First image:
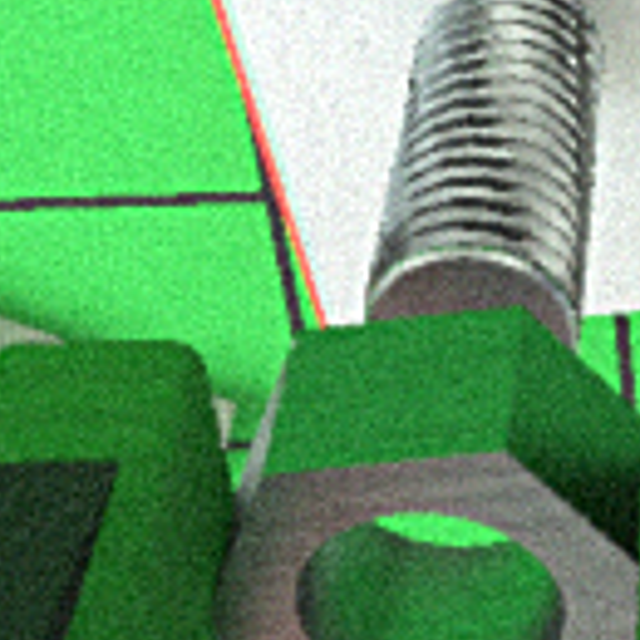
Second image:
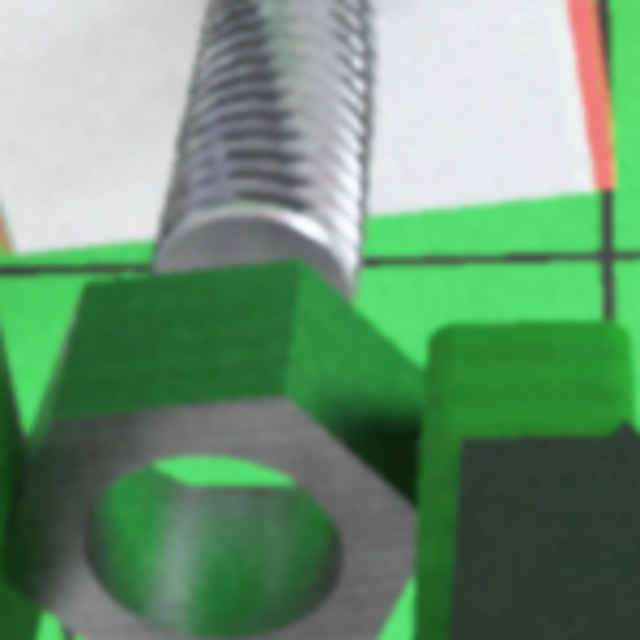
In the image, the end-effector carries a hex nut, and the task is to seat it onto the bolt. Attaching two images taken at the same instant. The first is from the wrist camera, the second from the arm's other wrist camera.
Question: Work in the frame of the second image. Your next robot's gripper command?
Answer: It's lined up and straight, so slide it straight on.
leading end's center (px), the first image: (452, 457)
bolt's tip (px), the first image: (470, 335)
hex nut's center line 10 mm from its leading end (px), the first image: (430, 607)
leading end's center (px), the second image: (235, 406)
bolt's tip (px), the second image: (252, 291)
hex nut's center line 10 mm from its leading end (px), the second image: (213, 548)
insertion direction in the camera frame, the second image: [0.03, -0.60, 0.80]
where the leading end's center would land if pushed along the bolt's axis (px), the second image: (252, 291)
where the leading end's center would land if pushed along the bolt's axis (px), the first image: (470, 336)
